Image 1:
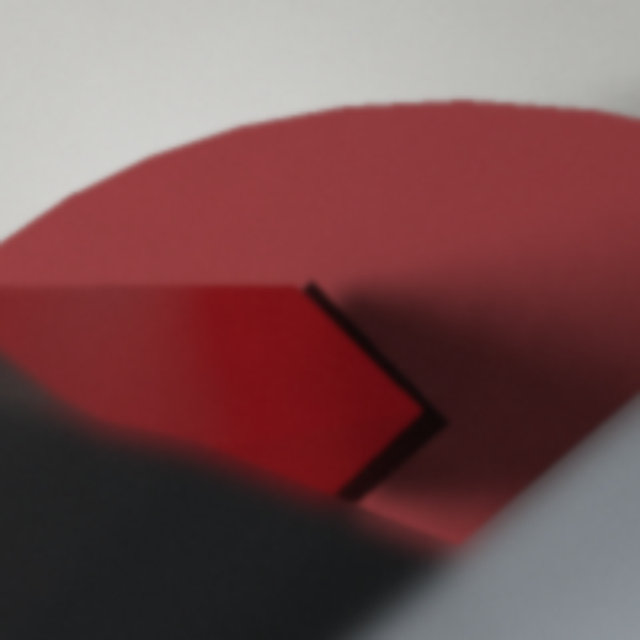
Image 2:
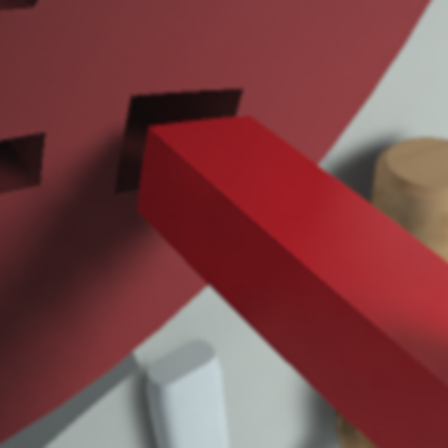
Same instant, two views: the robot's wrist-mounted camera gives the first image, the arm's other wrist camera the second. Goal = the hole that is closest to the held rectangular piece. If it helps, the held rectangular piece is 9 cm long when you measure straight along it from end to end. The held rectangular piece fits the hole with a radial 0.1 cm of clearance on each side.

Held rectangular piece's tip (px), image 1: (311, 392)
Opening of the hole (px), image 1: (324, 400)
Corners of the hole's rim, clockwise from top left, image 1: (311, 279), (450, 423), (337, 522), (213, 381)
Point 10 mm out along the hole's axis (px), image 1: (271, 409)
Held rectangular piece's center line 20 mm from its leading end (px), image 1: (191, 408)
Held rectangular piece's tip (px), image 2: (193, 160)
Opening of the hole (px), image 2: (178, 138)
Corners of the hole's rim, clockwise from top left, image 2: (130, 95), (243, 88), (221, 176), (114, 194)
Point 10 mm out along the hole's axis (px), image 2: (214, 168)
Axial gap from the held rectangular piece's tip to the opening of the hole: 0.45 cm
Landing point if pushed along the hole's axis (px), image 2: (178, 147)
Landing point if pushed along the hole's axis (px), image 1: (333, 388)
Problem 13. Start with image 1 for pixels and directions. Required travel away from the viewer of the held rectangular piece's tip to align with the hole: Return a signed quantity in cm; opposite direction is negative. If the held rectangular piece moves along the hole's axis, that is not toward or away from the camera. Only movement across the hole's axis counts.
+0.10
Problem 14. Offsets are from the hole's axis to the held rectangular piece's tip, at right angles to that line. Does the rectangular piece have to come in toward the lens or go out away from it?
out
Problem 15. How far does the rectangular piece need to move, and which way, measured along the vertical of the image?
0.9 mm toward the bottom
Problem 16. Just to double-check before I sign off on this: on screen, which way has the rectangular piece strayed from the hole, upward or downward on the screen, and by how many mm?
Upward, 0.9 mm
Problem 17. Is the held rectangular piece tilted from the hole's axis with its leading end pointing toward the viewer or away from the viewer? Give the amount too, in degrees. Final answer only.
0°
